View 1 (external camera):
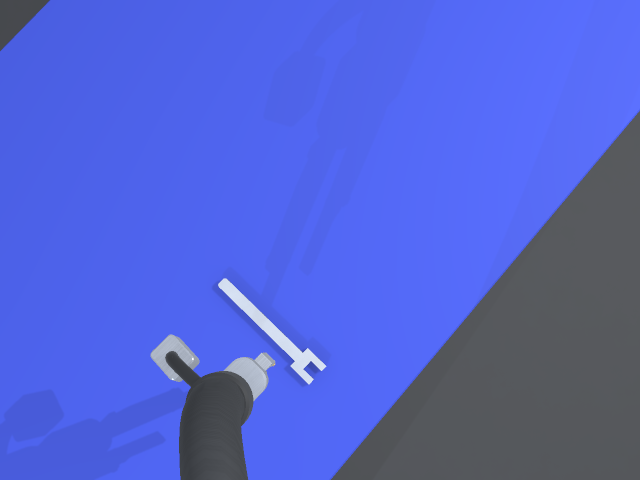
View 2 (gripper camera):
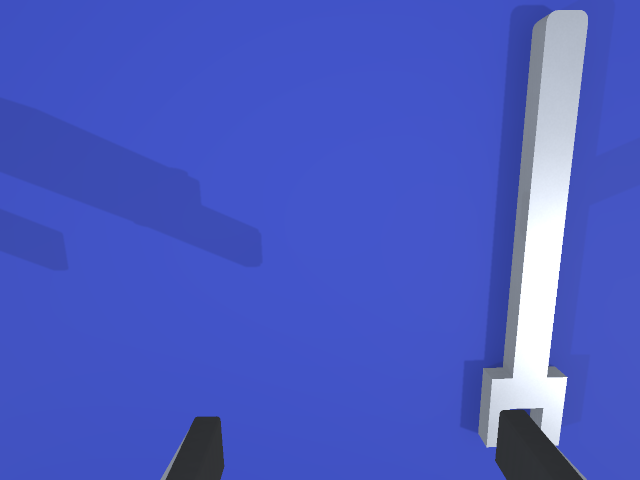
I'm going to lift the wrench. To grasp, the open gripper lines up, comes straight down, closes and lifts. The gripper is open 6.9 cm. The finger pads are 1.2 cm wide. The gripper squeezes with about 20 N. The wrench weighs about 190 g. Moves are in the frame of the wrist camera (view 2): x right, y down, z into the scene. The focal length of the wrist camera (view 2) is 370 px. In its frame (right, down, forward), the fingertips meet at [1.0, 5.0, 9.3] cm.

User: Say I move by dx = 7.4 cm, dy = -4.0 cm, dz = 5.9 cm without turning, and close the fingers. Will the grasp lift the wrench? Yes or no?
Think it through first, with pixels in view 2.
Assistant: Open fingertips: [440, 266] and [607, 263]
Their height above the table: 0.3 cm
Way in: clear.
The fingers overlap it by 0.5 cm from their tips.
Width at the pads: 1.3 cm
Once gripped, the pads press on it head-on.
Weight: about 190 g
Center of mass: [534, 271], 0.3 cm horizontally from the middle of where it's gripped
The pads can hold that.
Answer: Yes

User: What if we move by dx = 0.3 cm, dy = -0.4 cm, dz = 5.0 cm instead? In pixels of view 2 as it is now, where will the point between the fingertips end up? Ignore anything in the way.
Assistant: [353, 360]

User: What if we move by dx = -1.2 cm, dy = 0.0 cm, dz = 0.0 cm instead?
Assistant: [313, 438]

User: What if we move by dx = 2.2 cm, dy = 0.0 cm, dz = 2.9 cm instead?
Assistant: [418, 392]

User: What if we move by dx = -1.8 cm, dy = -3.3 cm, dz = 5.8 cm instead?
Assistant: [299, 282]

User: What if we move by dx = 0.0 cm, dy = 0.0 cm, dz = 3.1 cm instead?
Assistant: [350, 388]
